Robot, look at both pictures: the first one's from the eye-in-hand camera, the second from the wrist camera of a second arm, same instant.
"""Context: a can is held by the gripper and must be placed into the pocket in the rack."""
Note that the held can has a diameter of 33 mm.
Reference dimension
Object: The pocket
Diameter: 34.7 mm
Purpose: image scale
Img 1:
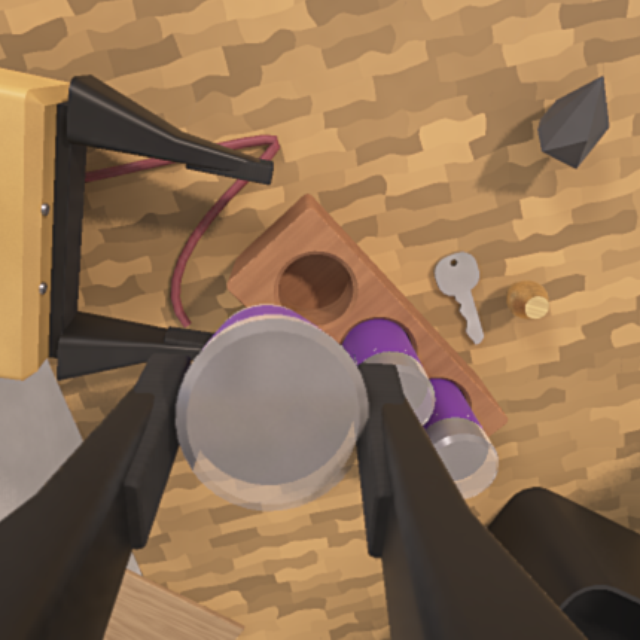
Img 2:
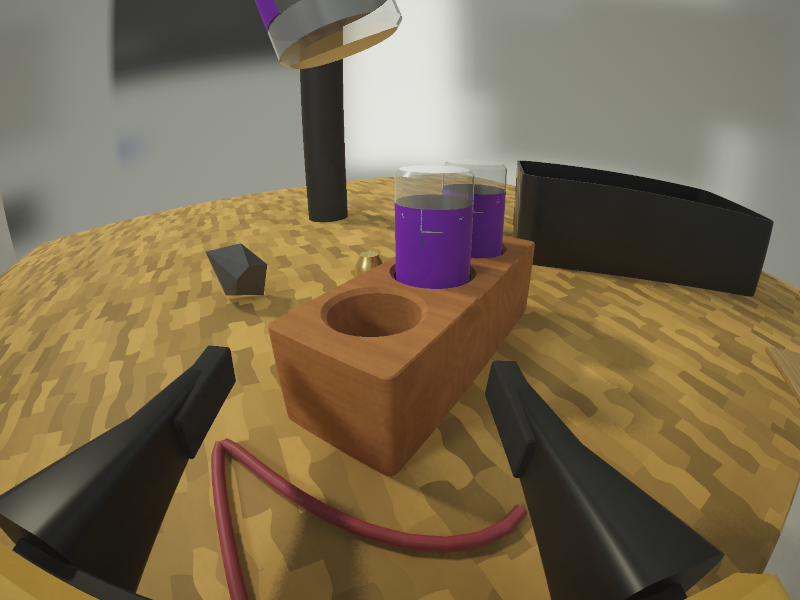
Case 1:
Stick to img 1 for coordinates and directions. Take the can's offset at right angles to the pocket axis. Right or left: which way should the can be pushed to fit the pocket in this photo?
It should be pushed to the right.
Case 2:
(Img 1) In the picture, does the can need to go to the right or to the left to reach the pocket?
It needs to go to the right.
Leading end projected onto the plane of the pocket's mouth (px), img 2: [358, 338]
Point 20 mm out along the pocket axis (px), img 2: [371, 256]
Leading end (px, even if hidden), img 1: [265, 359]
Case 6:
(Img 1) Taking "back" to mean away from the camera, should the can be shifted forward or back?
back
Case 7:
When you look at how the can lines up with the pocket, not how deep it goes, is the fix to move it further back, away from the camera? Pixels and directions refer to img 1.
Yes
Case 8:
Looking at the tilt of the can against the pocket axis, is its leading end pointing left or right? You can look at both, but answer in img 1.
Left
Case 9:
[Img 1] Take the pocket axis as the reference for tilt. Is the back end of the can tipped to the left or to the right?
right
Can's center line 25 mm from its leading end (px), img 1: [267, 373]
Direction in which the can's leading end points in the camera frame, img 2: [0.34, 0.84, 0.41]
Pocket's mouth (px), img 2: [374, 308]
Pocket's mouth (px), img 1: [316, 292]
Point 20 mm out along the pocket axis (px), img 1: [318, 307]
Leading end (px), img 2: [343, 46]
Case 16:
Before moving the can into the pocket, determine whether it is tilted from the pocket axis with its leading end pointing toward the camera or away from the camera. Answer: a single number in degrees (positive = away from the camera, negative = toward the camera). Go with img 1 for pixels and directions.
18
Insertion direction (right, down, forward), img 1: [-0.04, -0.31, 0.95]
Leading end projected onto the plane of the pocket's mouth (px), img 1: [274, 275]
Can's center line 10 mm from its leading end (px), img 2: [330, 14]
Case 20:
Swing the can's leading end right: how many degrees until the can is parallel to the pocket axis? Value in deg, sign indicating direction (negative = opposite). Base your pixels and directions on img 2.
-18
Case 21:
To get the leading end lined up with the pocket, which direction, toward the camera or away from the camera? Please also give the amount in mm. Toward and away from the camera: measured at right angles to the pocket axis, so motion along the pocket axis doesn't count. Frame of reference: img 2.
20 mm away
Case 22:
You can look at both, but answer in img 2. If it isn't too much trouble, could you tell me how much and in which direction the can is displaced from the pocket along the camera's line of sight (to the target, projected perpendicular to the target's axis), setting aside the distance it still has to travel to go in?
20 mm toward the camera
